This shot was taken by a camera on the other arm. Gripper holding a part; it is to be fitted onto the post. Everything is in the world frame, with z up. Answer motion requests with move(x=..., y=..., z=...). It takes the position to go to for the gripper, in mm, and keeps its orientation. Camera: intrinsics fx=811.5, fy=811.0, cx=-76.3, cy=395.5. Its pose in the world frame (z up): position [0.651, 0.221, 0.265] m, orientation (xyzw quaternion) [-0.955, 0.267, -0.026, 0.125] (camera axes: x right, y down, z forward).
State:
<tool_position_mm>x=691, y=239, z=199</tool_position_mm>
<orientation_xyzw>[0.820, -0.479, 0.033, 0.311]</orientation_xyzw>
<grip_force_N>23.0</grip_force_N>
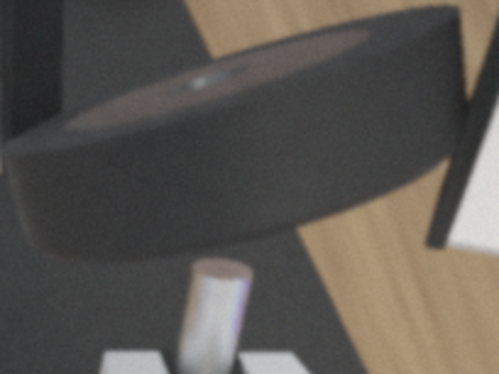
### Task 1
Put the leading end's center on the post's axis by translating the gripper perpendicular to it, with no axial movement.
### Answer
move(x=695, y=241, z=195)
